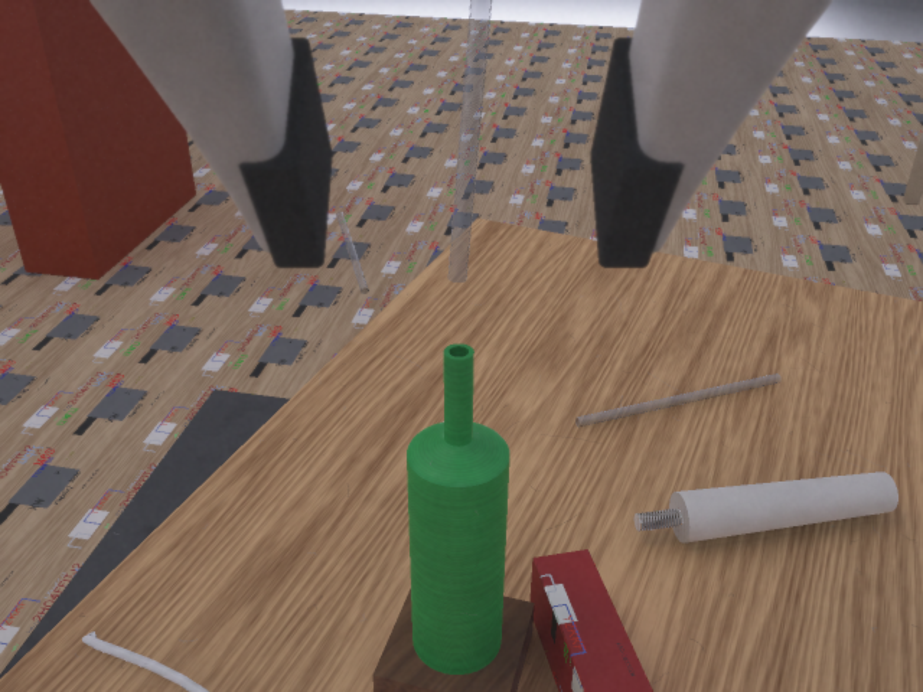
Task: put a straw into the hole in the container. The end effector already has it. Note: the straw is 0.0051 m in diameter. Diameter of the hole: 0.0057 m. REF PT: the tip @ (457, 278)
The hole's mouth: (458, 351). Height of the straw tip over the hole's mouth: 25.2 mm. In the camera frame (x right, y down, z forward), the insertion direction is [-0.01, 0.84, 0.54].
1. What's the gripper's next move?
Swing the straw's back end 4° left and 5° closer to the camera, pivoting on its tip. Move the straw 1 mm right and 3 mm farther from the camera. Then guide it straight in.
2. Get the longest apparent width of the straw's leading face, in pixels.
19
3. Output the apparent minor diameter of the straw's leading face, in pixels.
7
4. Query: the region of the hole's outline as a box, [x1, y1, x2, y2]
[448, 346, 468, 357]
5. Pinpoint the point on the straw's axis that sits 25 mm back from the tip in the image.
(465, 188)
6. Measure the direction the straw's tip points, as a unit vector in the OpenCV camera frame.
[-0.08, 0.88, 0.46]
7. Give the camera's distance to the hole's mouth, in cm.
25.5 cm
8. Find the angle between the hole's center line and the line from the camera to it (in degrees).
57
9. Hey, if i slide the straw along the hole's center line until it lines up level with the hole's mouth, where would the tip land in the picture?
(456, 358)
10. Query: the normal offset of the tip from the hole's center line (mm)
3
